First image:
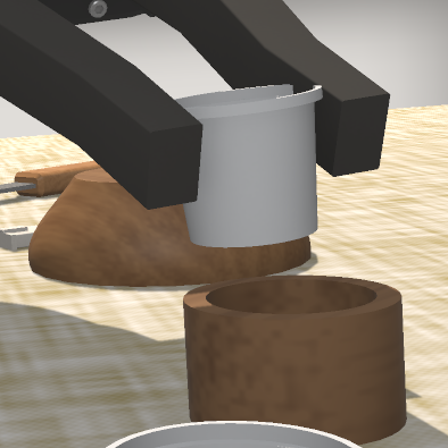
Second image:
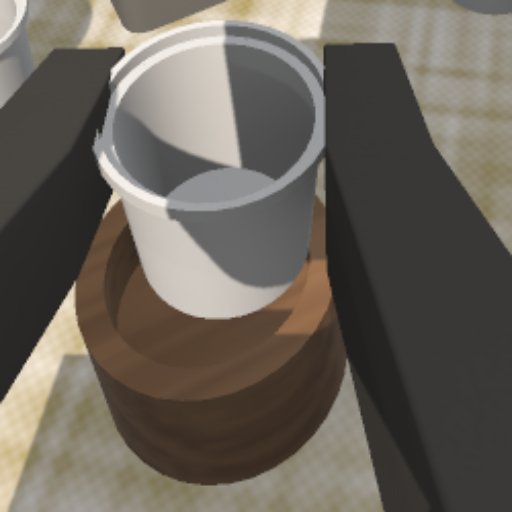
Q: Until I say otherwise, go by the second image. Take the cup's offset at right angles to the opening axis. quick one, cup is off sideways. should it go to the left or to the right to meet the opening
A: to the left
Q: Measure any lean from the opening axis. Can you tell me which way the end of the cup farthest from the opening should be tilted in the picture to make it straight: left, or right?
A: Left
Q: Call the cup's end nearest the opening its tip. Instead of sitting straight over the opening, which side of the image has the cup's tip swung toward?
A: Left
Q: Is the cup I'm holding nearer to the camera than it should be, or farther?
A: It's nearer than it should be.
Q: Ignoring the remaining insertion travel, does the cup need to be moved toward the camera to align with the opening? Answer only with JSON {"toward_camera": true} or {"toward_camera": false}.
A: {"toward_camera": false}
